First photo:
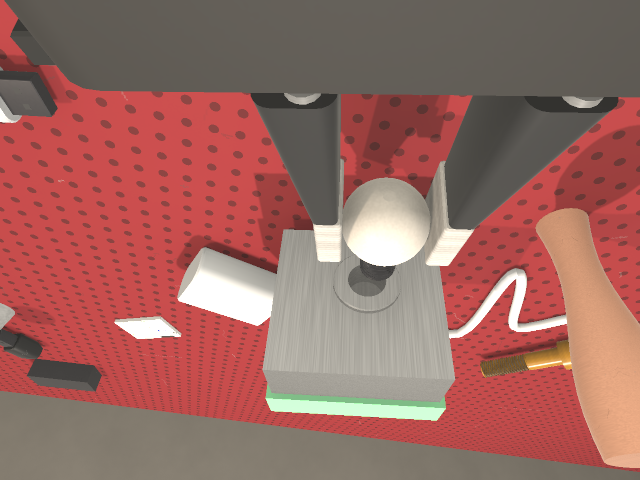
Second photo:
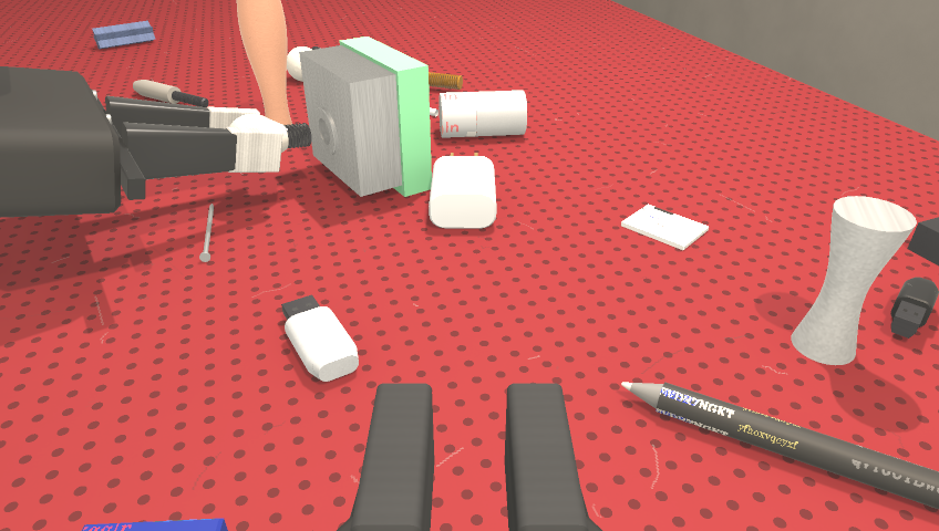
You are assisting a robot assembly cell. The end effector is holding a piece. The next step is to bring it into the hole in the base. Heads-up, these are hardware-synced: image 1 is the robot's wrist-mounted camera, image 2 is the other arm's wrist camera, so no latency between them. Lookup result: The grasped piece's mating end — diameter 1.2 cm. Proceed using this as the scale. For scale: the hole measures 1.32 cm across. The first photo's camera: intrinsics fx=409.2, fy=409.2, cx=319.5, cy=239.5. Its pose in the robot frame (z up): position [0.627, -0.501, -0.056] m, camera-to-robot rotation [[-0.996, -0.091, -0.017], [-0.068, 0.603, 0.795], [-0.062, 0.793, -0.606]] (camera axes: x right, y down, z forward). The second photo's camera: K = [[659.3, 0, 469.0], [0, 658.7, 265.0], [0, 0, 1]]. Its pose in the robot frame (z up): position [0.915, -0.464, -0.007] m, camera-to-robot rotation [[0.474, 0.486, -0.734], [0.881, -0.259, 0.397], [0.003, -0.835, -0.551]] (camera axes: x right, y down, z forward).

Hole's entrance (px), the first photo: [367, 279]
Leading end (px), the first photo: [377, 265]
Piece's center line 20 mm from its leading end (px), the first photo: [382, 234]
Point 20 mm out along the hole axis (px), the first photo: [371, 245]
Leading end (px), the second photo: [307, 134]
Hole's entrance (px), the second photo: [324, 131]
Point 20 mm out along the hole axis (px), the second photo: [285, 140]
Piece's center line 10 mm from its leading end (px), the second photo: [287, 136]
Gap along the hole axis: 7.8 mm
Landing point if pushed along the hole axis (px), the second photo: [322, 131]
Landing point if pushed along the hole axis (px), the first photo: [375, 278]
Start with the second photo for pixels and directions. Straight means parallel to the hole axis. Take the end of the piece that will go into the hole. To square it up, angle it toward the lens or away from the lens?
Toward the lens
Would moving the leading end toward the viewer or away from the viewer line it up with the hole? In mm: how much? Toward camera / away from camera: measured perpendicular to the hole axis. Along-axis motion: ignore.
3.0 mm toward
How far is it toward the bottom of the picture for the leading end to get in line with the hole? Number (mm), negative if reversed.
0.3
